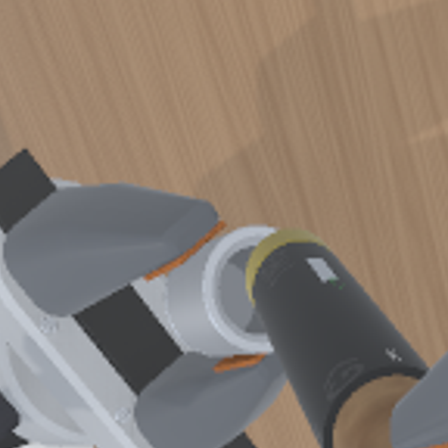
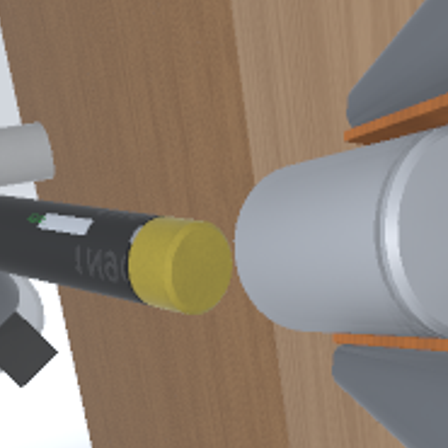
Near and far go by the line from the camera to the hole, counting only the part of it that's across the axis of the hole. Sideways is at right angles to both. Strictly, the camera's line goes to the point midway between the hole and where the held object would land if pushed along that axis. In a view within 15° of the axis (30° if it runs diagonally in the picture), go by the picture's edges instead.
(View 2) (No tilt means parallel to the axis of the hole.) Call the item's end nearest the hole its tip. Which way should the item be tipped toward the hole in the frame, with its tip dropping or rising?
rising

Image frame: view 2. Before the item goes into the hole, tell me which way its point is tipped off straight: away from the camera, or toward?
Away

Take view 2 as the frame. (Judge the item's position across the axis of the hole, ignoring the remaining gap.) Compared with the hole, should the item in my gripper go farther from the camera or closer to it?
It should go farther from the camera.

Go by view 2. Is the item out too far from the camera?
No

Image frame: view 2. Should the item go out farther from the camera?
Yes

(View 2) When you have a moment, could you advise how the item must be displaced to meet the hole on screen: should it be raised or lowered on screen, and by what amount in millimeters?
Raised, 2.0 mm

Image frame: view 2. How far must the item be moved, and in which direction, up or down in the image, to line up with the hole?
2.0 mm up

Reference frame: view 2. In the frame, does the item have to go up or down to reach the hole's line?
It has to go up in the frame.
